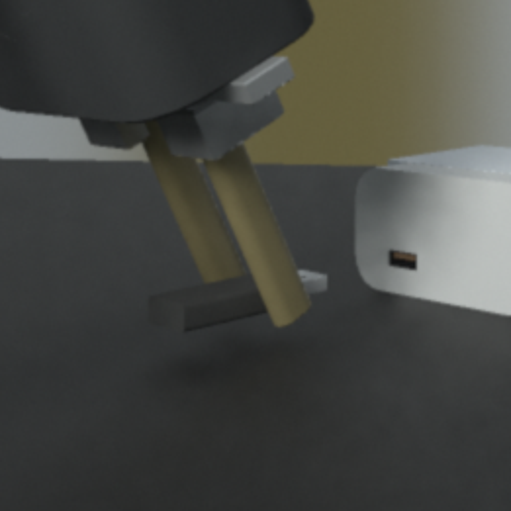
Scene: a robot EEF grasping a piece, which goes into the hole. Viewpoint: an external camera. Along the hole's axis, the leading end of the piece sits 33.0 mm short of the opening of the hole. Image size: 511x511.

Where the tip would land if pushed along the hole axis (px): (400, 259)
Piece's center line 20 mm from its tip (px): (254, 293)
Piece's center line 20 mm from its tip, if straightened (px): (255, 294)
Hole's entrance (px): (402, 260)
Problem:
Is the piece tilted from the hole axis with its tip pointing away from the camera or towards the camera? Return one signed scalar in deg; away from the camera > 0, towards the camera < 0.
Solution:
-2
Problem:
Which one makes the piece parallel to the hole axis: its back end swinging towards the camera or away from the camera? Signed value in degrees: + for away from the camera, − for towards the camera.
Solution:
-2
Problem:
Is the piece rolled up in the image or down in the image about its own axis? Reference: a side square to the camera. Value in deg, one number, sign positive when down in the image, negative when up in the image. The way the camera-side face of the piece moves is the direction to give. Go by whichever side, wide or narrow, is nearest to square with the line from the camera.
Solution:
15
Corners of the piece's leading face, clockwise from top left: (301, 269), (327, 275), (327, 291), (301, 285)
